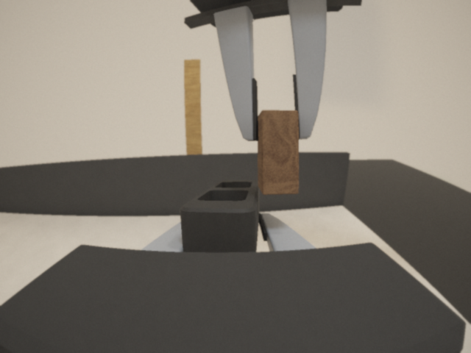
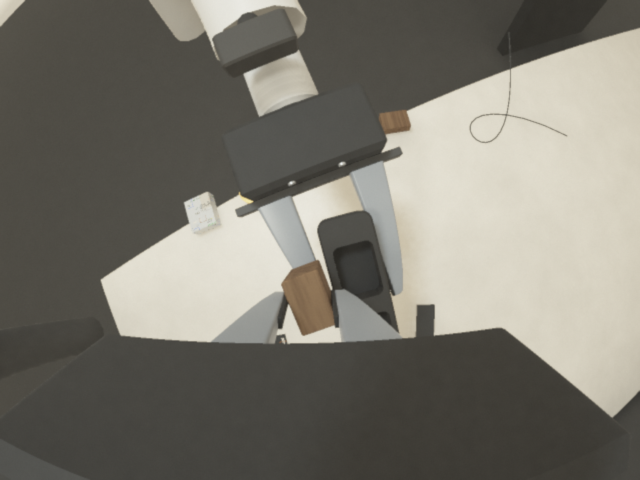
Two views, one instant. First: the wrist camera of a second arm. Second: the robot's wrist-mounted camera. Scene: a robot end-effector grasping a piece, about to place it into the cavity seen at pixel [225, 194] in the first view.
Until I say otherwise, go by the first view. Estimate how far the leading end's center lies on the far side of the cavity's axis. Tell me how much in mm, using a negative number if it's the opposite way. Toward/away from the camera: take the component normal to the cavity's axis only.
0

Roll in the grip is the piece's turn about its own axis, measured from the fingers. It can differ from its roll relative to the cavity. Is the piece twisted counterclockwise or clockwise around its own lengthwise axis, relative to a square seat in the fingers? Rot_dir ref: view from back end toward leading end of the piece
Counterclockwise

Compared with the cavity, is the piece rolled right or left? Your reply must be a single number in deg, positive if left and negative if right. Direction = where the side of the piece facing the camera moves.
-6.0

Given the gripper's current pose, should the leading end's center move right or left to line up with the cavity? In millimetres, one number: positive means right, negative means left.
-29

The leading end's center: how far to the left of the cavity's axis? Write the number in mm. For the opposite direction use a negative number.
-29

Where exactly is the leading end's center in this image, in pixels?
(276, 189)

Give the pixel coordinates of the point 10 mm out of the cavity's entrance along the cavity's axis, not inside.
(224, 177)

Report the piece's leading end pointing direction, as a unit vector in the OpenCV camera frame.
[0.02, 0.99, 0.12]

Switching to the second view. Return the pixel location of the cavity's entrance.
(358, 271)

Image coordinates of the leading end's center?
(312, 286)

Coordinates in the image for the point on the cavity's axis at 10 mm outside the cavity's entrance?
(360, 274)

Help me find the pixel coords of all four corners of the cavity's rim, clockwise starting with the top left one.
(331, 249), (371, 238), (384, 293), (345, 303)

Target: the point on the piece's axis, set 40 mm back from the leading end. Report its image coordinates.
(309, 302)

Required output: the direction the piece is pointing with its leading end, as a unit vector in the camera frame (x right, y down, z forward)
[0.02, -0.06, 1.00]

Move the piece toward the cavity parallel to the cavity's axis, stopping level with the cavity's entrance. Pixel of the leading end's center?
(313, 285)

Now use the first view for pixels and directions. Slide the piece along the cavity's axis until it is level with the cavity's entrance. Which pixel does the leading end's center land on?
(276, 194)

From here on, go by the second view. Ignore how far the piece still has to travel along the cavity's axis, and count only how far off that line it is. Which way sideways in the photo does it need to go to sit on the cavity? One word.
right
